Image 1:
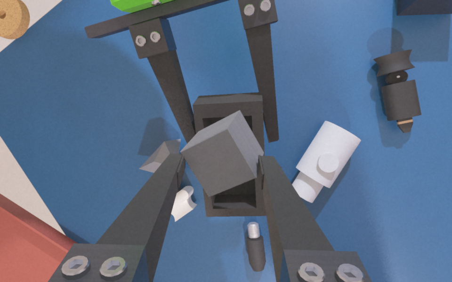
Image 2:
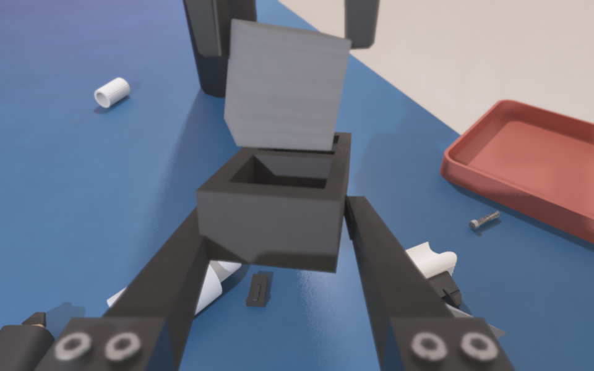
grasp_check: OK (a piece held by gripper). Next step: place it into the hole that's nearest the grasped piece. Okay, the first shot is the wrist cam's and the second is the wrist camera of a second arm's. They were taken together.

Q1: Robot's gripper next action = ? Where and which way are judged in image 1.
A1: Tilt the piece's back end 7.9 deg right, pivoting on its leading end. Twist it 26.2 deg clockwise, as seen from its back end. Shift the piece 1 mm left and 4 mm farther from the camera. Then slide it straight in.

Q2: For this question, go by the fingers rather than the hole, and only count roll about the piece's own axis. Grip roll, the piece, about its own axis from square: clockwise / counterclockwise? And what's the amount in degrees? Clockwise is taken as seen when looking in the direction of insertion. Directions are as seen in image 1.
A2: 31.8 deg counterclockwise
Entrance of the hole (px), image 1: [228, 139]
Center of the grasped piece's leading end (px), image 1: [231, 141]
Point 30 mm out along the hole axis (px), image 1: [223, 164]
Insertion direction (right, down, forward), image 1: [0.09, -0.38, 0.92]
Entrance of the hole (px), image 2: [284, 169]
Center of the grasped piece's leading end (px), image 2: [274, 134]
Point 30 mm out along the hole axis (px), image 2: [284, 61]
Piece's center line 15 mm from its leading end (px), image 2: [281, 78]
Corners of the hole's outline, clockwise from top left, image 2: [253, 154], [332, 159], [324, 188], [227, 182]
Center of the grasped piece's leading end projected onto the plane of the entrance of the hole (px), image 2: [274, 173]
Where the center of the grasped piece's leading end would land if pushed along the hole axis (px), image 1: [232, 133]
